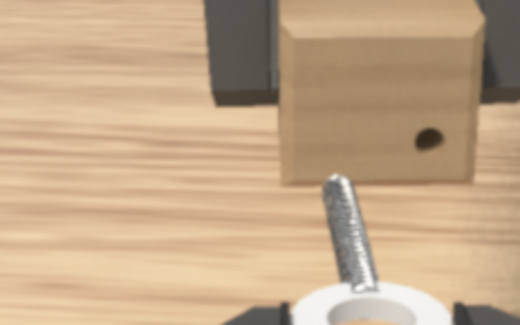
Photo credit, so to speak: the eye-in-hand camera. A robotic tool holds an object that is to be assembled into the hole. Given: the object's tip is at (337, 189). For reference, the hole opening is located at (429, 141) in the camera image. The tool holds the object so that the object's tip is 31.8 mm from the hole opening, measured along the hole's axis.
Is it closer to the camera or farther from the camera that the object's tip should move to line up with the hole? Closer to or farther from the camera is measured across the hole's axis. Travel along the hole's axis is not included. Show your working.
Tip at (337, 189), hole at (429, 141)
Gap along the axis ≈ 31.8 mm
Pushed straight in, it lands at (324, 94)
Its miss has a component of 70.1 px closer to the camera
Scale that way ≈ 6.45 px/mm
Offset = 70.1 / 6.45 = 10.9 mm
So: Farther
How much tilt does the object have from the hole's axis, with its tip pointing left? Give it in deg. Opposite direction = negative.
2
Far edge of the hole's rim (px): (432, 155)
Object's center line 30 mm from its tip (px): (366, 311)
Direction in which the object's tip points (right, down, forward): [-0.06, -0.37, 0.93]
